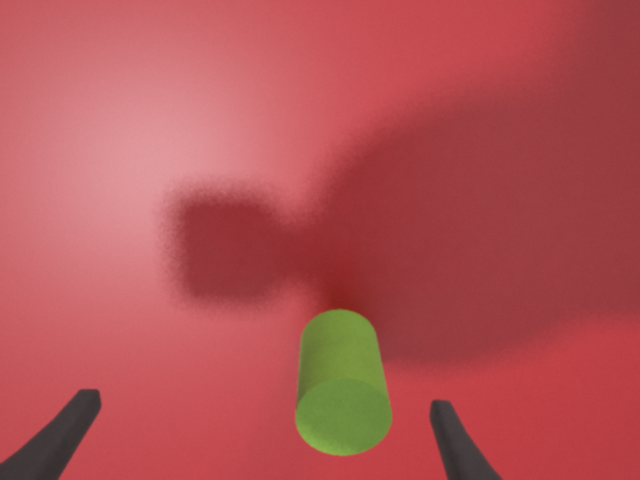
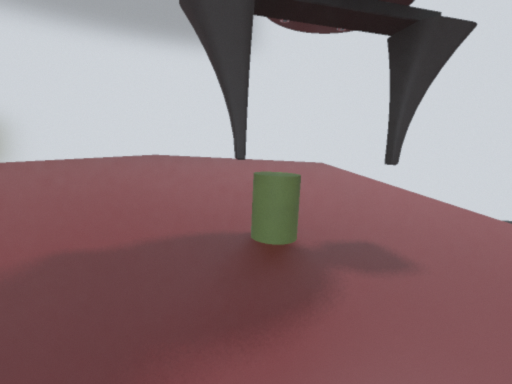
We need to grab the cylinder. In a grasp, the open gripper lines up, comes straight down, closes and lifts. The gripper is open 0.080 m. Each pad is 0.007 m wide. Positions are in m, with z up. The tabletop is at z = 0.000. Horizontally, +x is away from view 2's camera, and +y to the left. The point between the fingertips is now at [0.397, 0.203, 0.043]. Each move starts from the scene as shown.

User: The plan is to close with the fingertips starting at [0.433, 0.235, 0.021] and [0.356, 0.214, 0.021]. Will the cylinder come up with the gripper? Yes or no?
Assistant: Yes

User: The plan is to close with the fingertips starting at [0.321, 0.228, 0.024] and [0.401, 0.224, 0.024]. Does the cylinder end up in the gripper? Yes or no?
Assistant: No

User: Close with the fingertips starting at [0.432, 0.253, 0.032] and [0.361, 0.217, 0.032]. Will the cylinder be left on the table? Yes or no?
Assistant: Yes

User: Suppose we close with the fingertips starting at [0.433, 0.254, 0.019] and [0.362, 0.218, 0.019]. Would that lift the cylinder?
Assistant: No

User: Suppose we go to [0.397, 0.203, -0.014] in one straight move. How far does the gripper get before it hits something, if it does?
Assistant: About 0.043 m

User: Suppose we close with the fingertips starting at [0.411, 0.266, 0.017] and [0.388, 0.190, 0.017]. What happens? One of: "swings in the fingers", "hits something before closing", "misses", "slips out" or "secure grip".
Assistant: secure grip

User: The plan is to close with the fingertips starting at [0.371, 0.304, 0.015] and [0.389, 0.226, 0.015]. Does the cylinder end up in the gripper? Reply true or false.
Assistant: false

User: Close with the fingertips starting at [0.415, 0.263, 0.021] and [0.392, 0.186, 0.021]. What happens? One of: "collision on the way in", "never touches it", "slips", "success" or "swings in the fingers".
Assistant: success

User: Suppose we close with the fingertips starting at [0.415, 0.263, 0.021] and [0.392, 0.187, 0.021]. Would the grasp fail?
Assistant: No

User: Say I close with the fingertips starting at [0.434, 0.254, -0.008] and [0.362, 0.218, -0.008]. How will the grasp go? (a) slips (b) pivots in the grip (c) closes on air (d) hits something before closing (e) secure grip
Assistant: d

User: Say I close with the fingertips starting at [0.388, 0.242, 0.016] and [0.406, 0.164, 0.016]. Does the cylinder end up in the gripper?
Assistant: No

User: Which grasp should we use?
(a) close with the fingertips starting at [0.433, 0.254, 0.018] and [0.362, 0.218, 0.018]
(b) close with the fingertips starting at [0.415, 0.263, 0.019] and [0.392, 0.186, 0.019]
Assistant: (b)
